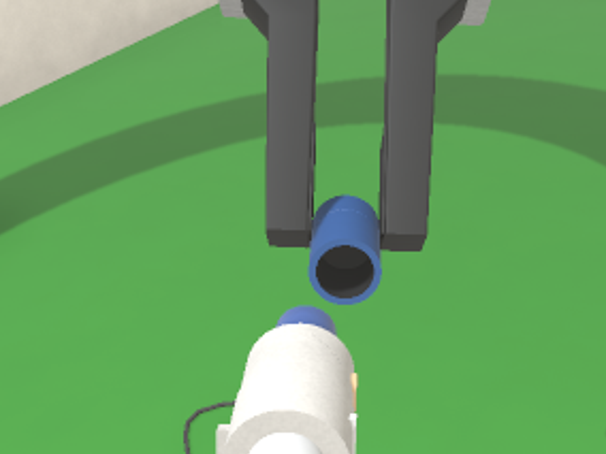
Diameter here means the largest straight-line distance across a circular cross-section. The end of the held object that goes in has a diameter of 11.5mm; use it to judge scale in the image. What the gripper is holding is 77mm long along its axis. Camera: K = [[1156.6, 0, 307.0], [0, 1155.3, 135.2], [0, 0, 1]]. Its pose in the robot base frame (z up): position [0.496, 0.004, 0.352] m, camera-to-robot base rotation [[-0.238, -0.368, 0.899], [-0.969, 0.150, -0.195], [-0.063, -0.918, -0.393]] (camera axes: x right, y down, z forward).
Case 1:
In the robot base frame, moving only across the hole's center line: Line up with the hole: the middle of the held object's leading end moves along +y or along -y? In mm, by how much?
6.7 mm -y

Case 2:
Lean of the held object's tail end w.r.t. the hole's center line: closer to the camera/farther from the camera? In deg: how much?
0 deg

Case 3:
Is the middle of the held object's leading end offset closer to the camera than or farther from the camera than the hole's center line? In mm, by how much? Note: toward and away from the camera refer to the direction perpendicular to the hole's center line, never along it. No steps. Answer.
0.6 mm closer

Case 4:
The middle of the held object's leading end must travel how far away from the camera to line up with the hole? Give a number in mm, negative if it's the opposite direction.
0.6

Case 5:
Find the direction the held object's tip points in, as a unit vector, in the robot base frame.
[0.95, -0.30, -0.09]

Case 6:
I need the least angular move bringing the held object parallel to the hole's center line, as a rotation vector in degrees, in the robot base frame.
[0, 0, 2]

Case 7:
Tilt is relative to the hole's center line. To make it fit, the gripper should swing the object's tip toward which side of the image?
Left

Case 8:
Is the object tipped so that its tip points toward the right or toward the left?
Its tip points toward the right.

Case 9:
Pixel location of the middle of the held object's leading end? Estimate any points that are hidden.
(306, 331)

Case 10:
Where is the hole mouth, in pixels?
(344, 272)

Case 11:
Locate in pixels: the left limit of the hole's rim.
(315, 270)

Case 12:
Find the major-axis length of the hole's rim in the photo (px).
58

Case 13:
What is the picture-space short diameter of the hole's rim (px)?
53

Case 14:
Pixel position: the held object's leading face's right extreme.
(335, 333)

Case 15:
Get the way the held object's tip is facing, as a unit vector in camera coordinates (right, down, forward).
[0.07, -0.31, 0.95]

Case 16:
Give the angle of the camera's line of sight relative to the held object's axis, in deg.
28

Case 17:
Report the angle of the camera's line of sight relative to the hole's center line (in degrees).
25

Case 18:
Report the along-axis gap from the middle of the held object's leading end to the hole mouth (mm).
28.4

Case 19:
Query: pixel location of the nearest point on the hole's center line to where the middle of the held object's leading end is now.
(343, 336)

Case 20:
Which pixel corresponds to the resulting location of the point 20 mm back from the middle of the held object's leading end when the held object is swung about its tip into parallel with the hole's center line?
(301, 387)

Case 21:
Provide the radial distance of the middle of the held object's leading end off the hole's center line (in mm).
7.1
